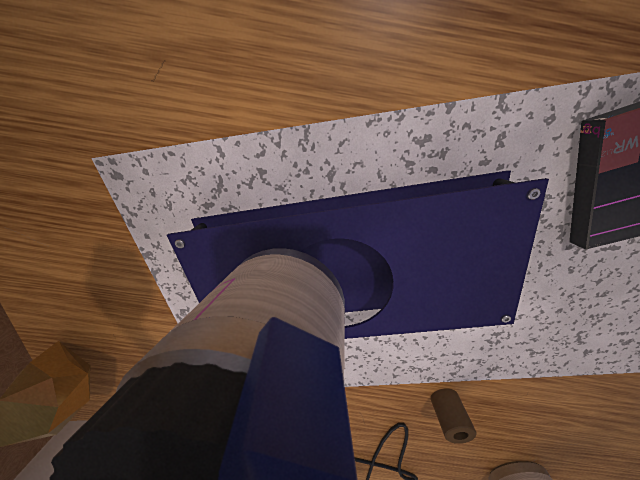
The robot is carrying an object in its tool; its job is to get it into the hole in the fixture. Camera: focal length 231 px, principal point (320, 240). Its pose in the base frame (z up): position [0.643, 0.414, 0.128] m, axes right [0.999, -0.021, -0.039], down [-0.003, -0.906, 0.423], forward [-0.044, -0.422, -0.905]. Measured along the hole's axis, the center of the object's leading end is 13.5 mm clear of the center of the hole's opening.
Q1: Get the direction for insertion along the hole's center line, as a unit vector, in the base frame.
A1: [0.00, 0.00, -1.00]
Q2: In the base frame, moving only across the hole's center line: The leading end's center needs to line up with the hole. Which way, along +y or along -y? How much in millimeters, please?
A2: 2 mm -y
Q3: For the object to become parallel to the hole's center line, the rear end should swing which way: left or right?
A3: right
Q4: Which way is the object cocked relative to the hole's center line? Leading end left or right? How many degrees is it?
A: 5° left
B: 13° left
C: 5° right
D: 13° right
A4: C
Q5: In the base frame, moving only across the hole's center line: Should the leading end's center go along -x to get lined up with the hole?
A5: no
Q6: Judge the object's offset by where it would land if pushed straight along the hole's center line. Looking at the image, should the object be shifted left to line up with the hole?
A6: No
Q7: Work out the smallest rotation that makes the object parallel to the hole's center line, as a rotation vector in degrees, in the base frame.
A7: [7, 4, 0]
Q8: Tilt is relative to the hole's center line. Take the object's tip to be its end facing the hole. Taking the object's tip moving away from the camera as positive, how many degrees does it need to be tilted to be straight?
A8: -6°
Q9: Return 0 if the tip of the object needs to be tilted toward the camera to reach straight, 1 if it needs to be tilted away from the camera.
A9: 0
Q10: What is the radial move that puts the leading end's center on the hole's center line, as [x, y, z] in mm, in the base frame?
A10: [26.0, -1.8, 0.0]
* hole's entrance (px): (338, 287)
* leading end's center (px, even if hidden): (286, 301)
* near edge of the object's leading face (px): (289, 251)
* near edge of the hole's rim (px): (345, 238)
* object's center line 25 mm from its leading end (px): (270, 337)
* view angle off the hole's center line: 37°
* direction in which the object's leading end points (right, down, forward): [0.11, -0.32, 0.94]
